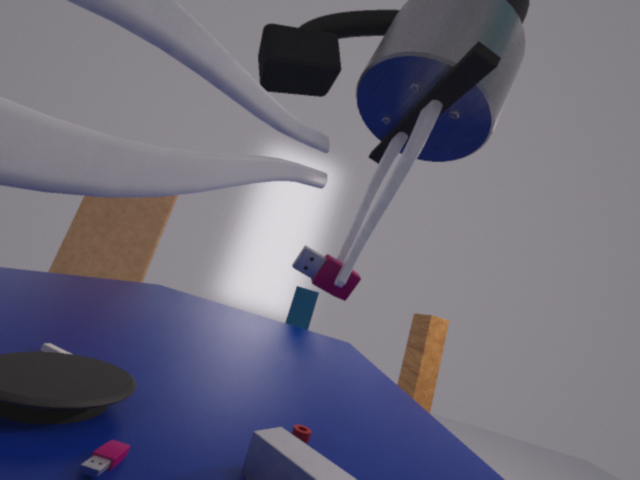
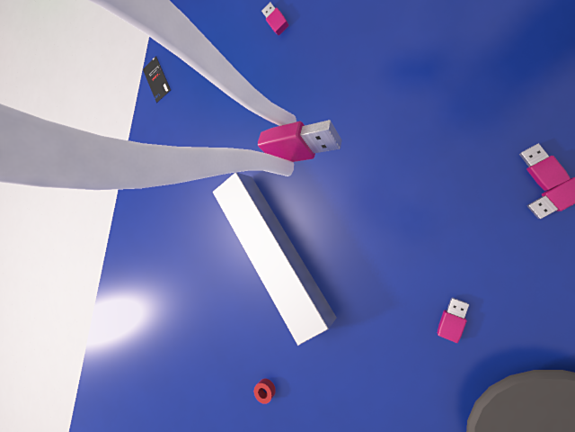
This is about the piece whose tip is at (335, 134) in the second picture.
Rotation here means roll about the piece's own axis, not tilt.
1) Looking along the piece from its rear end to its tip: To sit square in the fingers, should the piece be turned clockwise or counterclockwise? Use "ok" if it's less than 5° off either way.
clockwise

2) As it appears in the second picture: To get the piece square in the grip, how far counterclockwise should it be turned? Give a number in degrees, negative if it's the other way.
25
